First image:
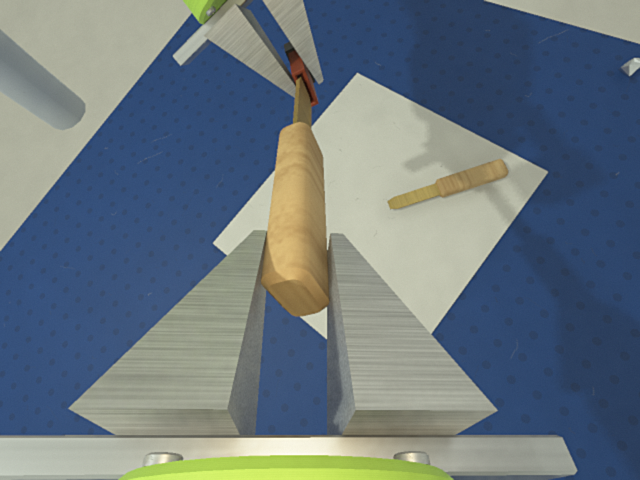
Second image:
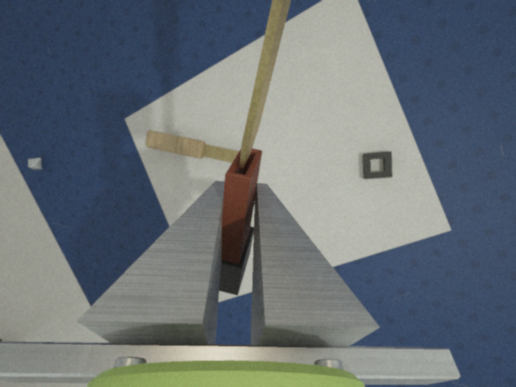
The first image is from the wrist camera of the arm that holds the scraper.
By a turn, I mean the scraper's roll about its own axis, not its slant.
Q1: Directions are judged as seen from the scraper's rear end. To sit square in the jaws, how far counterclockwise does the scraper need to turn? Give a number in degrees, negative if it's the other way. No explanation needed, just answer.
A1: -26.4
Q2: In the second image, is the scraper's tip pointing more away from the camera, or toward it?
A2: Away
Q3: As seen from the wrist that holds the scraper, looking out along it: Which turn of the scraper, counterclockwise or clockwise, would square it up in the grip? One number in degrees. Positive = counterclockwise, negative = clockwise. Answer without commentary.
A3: -26.4
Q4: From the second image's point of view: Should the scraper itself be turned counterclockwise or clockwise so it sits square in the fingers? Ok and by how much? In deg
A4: Clockwise, 26.4°
